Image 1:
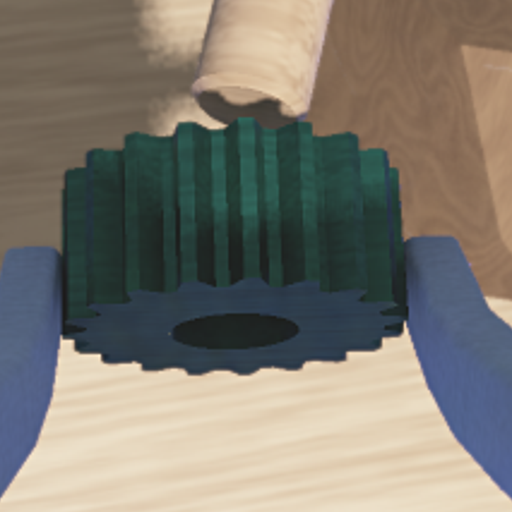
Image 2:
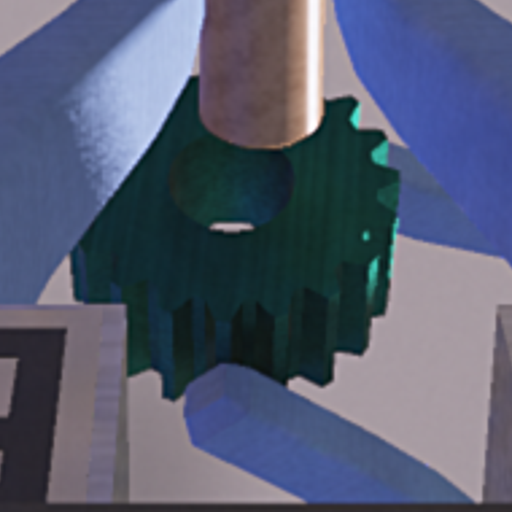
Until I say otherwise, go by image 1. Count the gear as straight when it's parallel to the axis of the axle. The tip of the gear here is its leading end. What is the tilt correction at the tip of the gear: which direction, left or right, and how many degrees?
Right, 14°

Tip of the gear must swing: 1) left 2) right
2

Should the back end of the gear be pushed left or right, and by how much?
Left, 14°

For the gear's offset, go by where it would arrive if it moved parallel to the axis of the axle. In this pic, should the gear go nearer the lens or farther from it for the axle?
Nearer

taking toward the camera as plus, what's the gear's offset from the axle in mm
-2.7 mm

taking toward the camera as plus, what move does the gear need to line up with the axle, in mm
+2.7 mm
